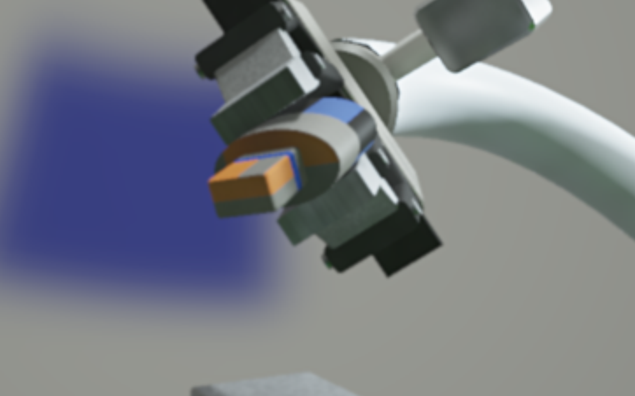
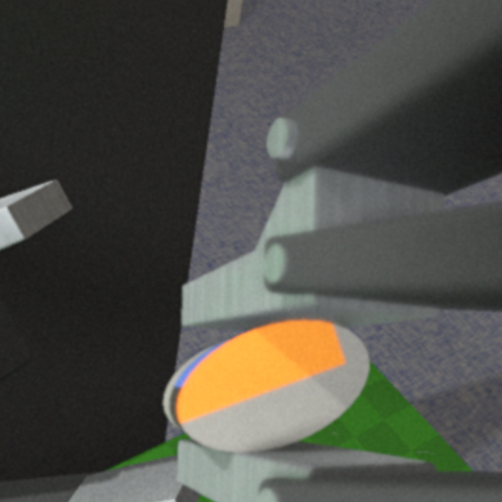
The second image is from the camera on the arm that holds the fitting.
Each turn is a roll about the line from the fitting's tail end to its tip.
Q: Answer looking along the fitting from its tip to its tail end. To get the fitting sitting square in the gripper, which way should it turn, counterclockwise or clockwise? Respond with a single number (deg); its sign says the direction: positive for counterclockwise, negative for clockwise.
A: +21
